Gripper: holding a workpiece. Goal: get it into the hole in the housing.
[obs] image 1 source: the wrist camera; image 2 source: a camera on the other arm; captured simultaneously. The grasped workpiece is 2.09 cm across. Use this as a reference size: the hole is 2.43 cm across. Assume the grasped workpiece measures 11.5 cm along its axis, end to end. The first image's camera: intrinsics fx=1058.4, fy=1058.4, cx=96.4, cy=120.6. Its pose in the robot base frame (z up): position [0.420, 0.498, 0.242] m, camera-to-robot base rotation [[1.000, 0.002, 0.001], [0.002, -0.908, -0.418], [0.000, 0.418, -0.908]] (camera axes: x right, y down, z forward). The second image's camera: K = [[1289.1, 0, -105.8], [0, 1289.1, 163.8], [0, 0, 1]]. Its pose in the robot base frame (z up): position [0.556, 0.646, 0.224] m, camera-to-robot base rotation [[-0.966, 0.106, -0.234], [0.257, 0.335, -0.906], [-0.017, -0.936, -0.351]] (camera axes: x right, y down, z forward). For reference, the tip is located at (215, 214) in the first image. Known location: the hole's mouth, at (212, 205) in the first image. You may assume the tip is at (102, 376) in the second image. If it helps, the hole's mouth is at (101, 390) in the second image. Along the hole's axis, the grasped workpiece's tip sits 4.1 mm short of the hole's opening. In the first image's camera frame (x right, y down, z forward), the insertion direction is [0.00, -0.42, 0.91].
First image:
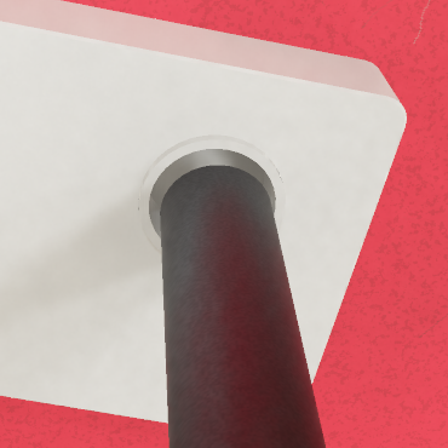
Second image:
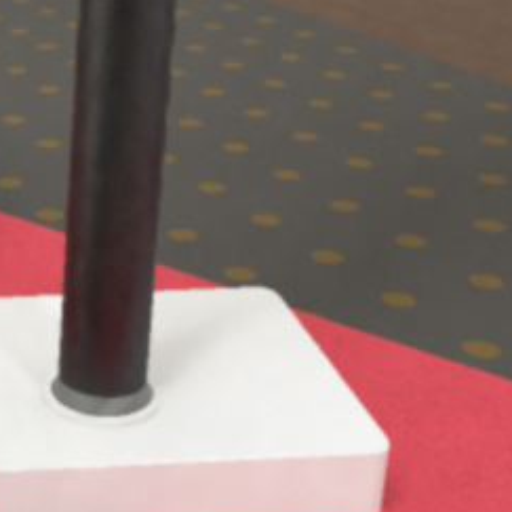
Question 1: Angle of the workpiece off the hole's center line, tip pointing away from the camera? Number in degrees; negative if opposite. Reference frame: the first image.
-1
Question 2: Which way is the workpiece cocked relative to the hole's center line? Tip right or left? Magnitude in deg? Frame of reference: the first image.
right, 2 degrees
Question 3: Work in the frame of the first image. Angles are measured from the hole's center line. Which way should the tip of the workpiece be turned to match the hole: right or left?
Left
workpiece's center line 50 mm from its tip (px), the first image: (239, 393)
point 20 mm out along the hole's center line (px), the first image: (223, 262)
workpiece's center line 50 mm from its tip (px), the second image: (115, 176)
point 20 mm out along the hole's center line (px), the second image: (105, 314)
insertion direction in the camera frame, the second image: [0.02, 0.94, 0.35]
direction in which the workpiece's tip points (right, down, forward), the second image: [-0.01, 0.95, 0.32]
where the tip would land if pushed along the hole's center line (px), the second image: (101, 391)
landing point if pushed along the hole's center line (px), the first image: (213, 203)
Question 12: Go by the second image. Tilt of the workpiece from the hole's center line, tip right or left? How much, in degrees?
left, 1 degree
